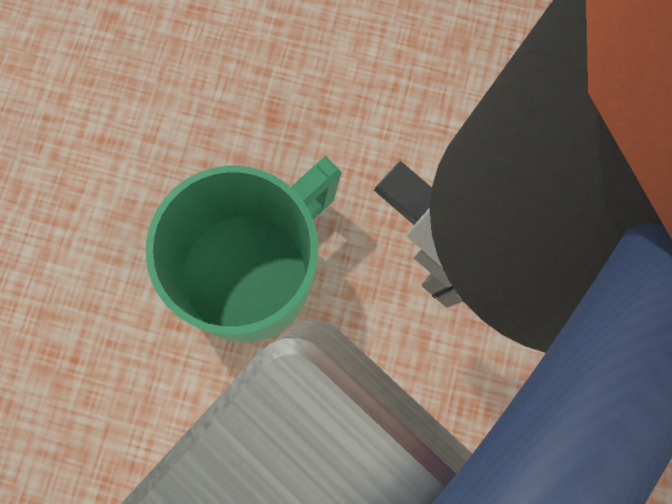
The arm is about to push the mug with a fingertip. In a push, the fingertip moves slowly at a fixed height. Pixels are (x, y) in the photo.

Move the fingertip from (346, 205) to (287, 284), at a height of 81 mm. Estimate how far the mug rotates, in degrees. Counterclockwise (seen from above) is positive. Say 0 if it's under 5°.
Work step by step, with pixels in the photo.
In the photo, it goes mostly down.
The center of mass is at (248, 258). Projected to the push's height, it's at (242, 241).
The push's line passes right of the center of mass.
Pushing down, right of the center of mass, turns it clockwise.
Answer: -32
